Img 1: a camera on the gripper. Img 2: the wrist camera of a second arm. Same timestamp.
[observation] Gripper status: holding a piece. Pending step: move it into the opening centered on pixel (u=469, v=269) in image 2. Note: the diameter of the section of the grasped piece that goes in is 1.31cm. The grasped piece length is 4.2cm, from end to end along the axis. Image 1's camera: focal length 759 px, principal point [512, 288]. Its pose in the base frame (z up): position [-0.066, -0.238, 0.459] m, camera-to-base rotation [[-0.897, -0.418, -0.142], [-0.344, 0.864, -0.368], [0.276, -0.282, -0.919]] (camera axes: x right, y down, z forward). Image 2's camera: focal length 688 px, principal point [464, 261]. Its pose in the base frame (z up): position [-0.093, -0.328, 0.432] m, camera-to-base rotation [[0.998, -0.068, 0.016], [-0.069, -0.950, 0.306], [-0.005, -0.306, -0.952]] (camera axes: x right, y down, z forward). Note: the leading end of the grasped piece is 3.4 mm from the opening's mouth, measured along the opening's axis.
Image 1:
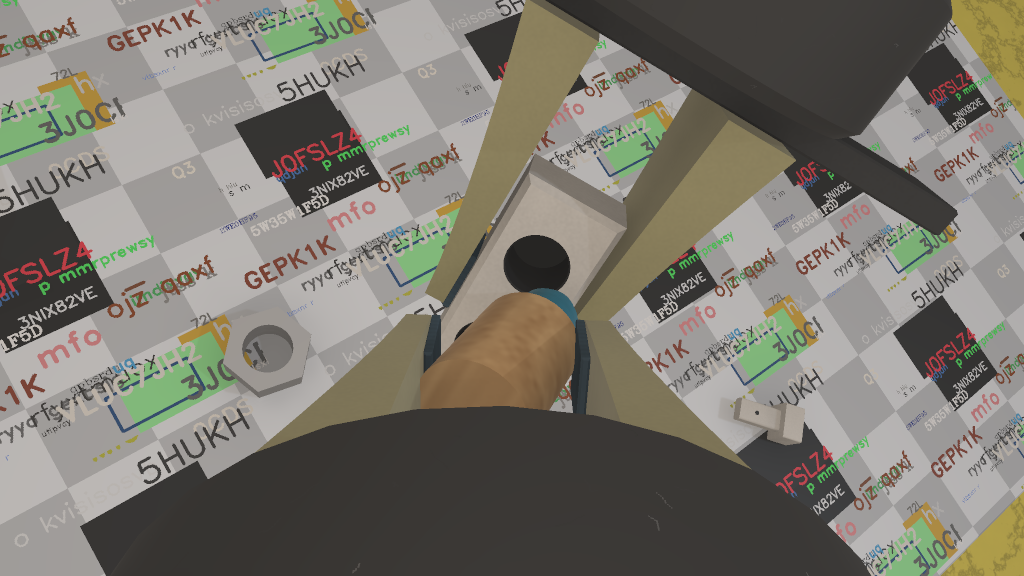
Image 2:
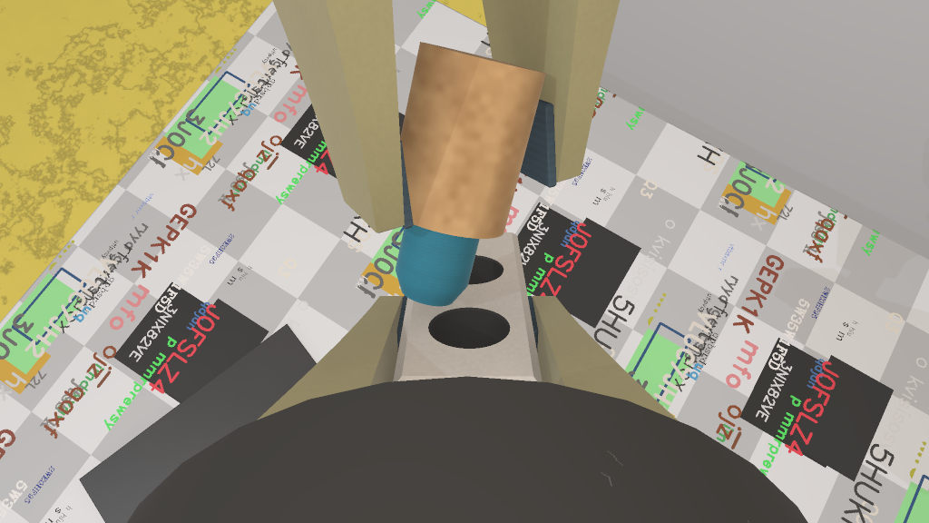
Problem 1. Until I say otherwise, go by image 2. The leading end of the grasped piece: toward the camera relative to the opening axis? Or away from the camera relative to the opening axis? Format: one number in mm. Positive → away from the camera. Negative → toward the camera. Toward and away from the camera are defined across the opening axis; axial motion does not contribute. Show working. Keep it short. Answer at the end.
Image 2: tip at [427, 294], opening at [469, 269]
Image 1: tip at [553, 310], opening at [484, 348]
Let g be the gap along the axis, d the offset away from image 2's camera, and s the offset to the right in image 2
s ≈ -7.9 mm
In image 2 it looks -4.6 mm out along the axis: 0.9 g + 0.43 d + 0.01 s = -4.6
In image 1 it looks -11.8 mm out along the axis: 0.51 g + 0.84 d - 0.18 s = -11.8
Solving: g = 3.5 mm, d = -17.9 mm
So: -17.9

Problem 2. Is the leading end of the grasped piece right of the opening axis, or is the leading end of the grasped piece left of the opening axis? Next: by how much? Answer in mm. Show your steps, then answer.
Tip at [427, 294], opening at [469, 269]
Gap along the axis ≈ 3.4 mm
Pushed straight in, it lands at [427, 311]
Its miss has a component of 41.4 px left
Scale that way ≈ 5.22 px/mm
Offset = 41.4 / 5.22 = 7.9 mm
So: left, 7.9 mm

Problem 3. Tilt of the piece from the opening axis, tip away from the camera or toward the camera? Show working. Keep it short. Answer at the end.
If it were straight, the piece would be seen about 63° from end-on
It's seen about 69° from end-on
Its tail end leans 69 - 63 = 6° away from the camera, so its tip points toward the camera
So: toward

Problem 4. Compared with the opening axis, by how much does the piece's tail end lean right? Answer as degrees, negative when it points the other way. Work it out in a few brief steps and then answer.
Tip at [427, 294]
30 mm back along its center line: [466, 128]
If it were straight, that would be at [423, 127]
The difference has a component of 43.2 px right
At about 6.16 px/mm, that's 43.2 / 6.16 = 7.0 mm
Its tail end leans asin(7.0 / 30) = 13° that way, so its tip points left
So: 13
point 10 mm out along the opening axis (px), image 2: [469, 223]
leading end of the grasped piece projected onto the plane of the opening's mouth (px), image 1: [554, 303]
